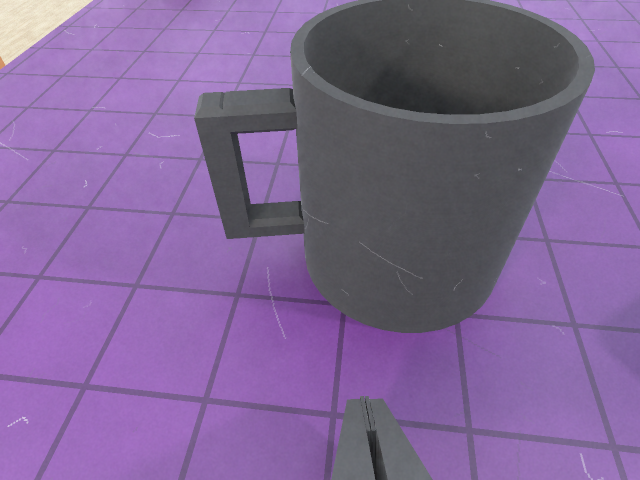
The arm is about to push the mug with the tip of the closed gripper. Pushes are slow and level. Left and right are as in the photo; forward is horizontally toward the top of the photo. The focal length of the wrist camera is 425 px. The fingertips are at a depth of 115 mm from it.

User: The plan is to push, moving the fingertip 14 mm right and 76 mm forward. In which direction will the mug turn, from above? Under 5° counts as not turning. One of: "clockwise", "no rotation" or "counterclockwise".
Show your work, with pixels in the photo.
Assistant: The push goes from (364, 425) to (386, 223).
In the photo, it goes mostly up.
The center of mass is at (393, 184). Projected to the push's height, it's at (387, 229).
The push's line passes through the center of mass.
Pushing up, through the center of mass, slides it with almost no turn.
Answer: no rotation

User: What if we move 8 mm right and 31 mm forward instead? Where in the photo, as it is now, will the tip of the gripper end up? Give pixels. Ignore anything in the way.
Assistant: (383, 324)
